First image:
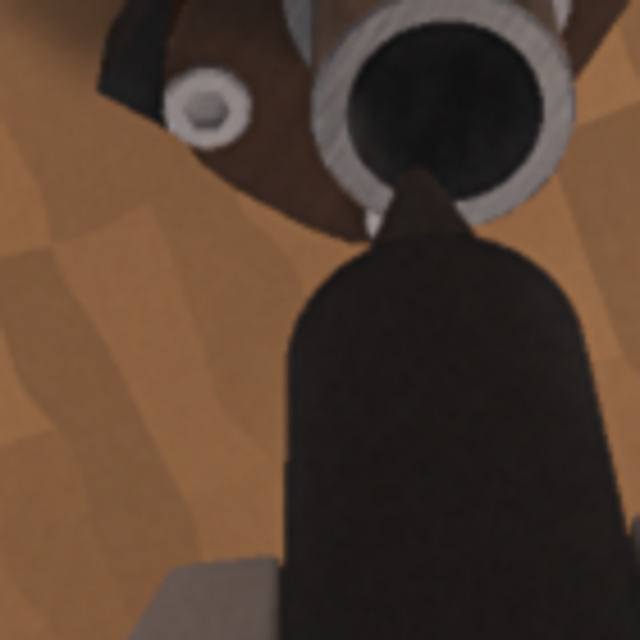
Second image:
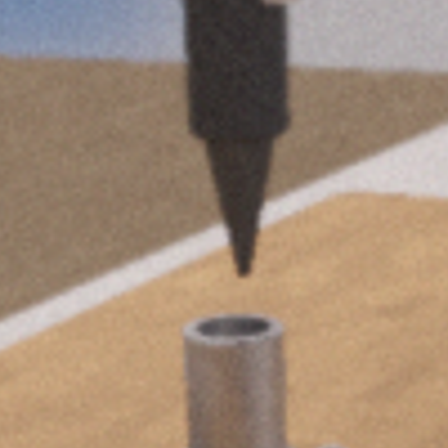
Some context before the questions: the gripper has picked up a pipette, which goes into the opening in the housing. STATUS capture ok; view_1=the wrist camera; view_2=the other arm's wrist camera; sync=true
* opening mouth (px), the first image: x=445, y=112
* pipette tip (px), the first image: x=417, y=184
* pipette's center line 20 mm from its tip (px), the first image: x=433, y=337
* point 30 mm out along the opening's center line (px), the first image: x=475, y=328
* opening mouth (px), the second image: x=233, y=327
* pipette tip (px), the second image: x=244, y=275
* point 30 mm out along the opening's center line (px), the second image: x=226, y=144
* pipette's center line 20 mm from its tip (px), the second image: x=240, y=151
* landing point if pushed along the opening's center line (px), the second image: x=246, y=328
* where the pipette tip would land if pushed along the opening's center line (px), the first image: x=411, y=127
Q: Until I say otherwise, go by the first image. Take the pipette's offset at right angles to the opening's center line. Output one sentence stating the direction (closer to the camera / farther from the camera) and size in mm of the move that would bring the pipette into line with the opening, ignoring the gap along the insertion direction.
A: Move it 0.7 mm closer to the camera.
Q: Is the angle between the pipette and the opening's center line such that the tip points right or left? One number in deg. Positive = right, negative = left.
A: 0.0
